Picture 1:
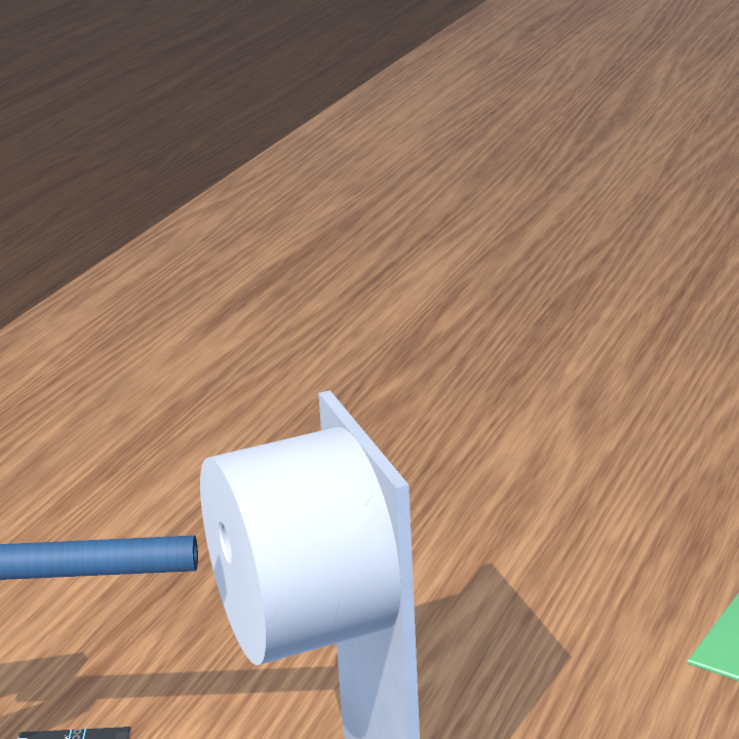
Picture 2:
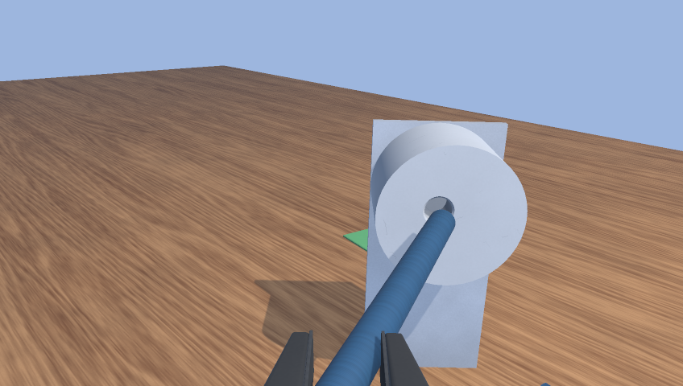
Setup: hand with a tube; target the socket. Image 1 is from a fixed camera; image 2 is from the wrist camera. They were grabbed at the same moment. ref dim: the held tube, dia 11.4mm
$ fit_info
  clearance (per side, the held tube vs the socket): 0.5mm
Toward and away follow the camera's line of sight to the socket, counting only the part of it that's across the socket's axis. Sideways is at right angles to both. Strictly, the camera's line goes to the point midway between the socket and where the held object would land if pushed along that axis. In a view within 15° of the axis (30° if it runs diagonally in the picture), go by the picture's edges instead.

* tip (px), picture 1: (195, 553)
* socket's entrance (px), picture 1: (225, 542)
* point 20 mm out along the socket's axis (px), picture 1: (165, 558)
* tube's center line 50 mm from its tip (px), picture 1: (40, 560)
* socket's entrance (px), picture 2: (438, 211)
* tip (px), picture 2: (442, 222)
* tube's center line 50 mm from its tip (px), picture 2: (411, 273)
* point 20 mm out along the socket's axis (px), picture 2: (446, 229)
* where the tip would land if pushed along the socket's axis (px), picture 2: (438, 213)
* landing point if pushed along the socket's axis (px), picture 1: (225, 545)
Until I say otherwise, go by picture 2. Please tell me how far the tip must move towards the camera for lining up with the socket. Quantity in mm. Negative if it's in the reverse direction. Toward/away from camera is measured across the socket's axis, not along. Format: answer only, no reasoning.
1
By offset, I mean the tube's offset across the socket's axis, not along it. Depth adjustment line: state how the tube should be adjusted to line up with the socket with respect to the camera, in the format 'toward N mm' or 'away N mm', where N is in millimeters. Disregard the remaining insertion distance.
toward 1 mm
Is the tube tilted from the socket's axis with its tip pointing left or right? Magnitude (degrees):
right, 20°
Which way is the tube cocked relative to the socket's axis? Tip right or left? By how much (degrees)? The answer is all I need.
right, 20°
